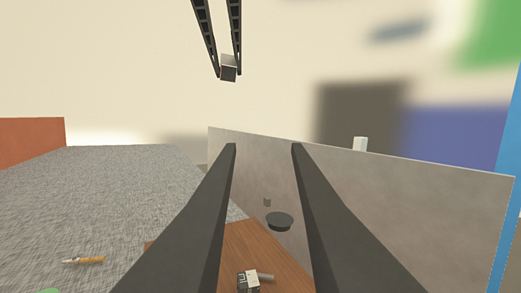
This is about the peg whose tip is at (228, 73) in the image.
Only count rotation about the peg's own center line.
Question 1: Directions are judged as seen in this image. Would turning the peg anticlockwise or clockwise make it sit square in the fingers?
anticlockwise
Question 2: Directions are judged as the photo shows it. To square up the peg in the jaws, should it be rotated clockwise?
no
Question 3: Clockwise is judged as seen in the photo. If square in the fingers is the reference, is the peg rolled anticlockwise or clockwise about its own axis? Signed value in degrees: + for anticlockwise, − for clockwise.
-17
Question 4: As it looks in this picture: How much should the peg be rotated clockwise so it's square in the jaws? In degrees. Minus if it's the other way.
-17
